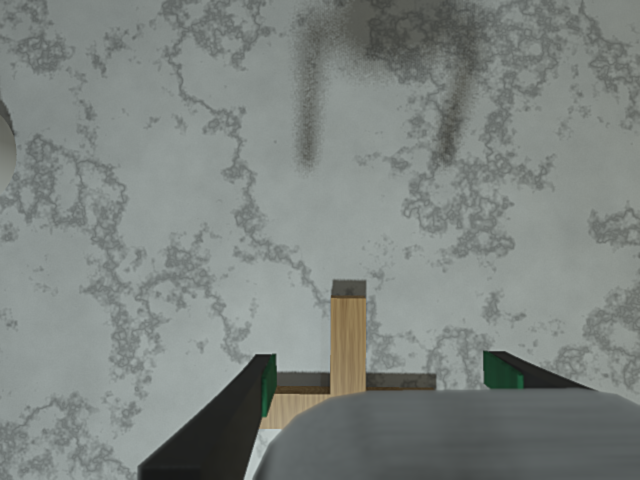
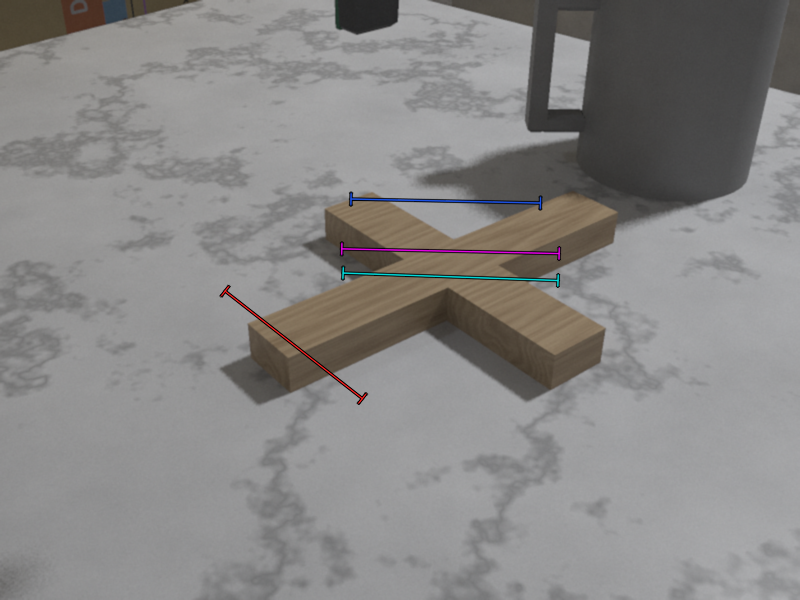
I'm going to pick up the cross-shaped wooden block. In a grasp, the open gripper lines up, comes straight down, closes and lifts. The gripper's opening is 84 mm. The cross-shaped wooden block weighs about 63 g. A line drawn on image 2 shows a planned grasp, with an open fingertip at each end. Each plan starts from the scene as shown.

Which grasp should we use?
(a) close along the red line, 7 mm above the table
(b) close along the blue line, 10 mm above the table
(a)

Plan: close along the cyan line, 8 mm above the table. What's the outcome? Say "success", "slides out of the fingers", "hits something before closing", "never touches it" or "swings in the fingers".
success

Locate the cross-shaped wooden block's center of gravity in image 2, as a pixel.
(450, 278)
